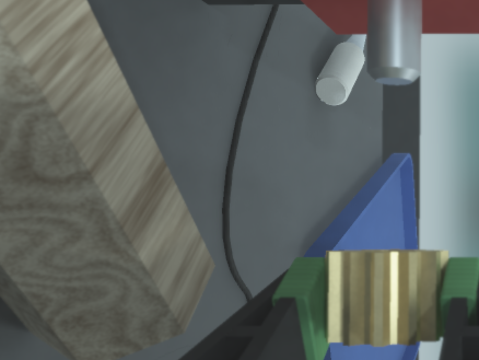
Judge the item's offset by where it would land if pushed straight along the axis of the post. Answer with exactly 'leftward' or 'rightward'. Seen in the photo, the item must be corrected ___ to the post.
rightward

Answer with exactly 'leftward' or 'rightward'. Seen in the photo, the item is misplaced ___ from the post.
leftward

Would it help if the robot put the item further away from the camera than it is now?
Yes

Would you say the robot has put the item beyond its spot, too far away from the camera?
No

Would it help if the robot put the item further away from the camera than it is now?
Yes
